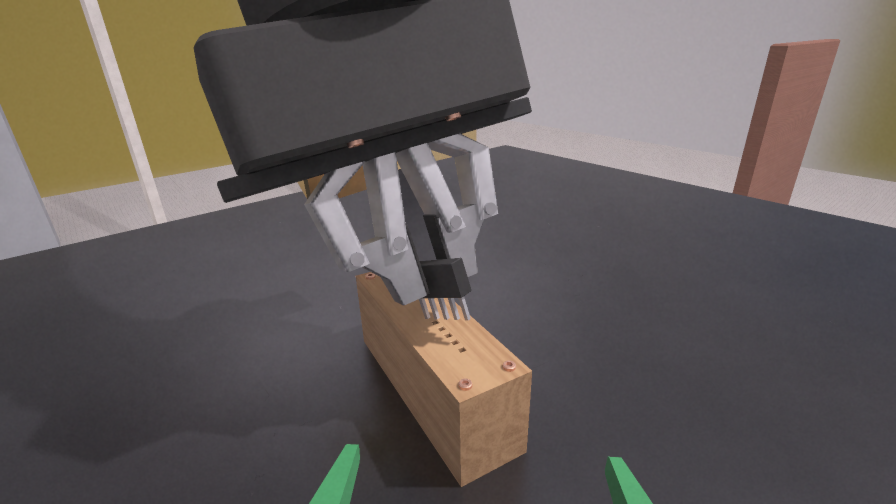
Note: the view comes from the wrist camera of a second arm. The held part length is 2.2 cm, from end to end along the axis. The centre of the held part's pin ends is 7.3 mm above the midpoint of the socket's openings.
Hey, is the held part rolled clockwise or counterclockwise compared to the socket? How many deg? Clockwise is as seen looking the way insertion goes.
counterclockwise, 23 deg
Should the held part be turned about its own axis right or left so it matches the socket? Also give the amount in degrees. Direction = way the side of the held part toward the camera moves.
left, 23 deg
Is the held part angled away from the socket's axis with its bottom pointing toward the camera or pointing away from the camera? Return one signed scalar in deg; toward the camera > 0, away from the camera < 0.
13
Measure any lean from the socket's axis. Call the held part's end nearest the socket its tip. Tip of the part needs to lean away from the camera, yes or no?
Yes
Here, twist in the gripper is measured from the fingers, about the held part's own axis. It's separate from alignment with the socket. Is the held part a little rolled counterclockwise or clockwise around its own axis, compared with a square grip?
counterclockwise
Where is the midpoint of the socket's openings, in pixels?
(447, 335)
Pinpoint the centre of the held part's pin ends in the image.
(447, 318)
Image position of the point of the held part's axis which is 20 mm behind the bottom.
(431, 269)
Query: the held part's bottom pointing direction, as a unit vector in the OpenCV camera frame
[0.29, 0.93, 0.21]
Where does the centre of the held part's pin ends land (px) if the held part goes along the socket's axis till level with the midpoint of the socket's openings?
(447, 334)
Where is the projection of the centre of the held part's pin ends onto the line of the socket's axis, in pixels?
(447, 319)
